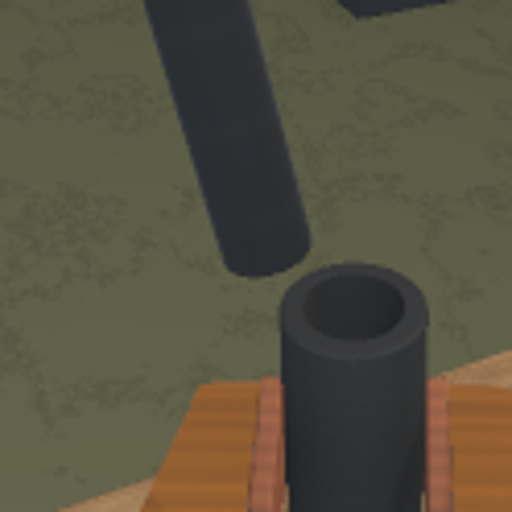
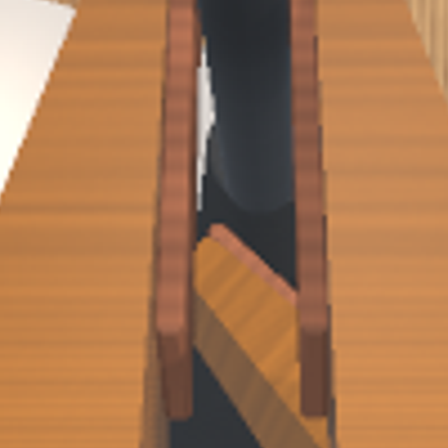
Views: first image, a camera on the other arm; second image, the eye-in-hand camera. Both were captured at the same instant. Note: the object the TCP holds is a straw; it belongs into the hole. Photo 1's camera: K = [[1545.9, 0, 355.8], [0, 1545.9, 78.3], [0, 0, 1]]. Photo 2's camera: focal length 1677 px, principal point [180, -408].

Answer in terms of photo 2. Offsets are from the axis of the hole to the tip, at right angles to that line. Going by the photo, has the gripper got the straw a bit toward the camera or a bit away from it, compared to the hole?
A bit toward the camera, 9 mm.

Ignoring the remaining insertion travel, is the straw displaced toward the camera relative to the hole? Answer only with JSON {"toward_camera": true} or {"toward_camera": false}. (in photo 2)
{"toward_camera": true}

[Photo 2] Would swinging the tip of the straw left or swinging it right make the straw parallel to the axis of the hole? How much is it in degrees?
5° left

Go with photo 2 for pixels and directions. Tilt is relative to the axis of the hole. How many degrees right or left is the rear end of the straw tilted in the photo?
5° left.

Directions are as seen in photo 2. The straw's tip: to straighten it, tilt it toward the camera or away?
Toward, by 10°.

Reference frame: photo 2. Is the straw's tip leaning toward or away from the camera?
It's leaning away from the camera.
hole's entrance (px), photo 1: [353, 306]
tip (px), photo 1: [267, 247]
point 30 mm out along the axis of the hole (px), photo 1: [351, 33]
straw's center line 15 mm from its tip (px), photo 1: [227, 110]
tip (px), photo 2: [260, 176]
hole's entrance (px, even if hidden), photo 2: [264, 148]
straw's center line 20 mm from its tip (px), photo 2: [254, 117]
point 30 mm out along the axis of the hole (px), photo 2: [285, 20]
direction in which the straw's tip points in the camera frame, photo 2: [0.07, 0.59, 0.80]
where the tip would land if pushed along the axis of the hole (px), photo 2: [253, 217]
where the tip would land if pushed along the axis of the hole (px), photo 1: [271, 337]

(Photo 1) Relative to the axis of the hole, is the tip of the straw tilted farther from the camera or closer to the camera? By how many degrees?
0°

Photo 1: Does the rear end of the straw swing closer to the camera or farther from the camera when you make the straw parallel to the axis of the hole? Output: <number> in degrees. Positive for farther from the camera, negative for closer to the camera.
0
